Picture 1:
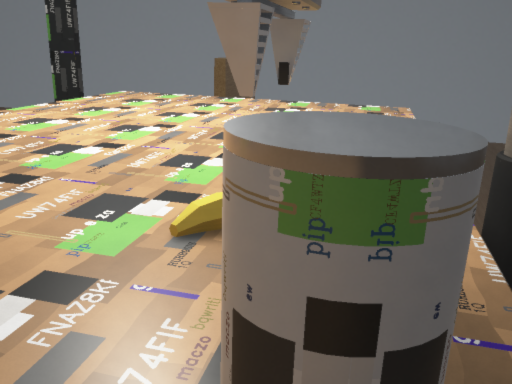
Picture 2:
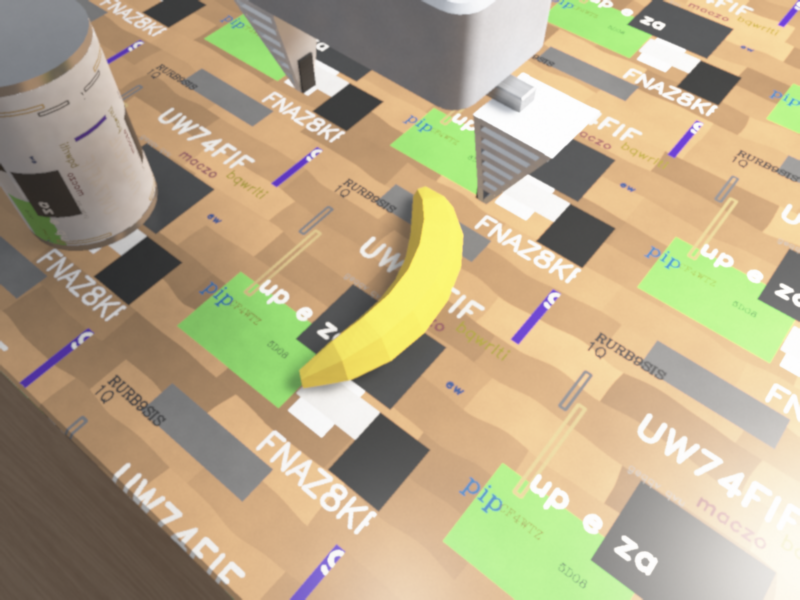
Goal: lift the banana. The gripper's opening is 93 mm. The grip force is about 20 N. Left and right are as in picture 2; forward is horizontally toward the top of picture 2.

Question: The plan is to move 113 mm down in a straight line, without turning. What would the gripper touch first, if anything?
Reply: The table
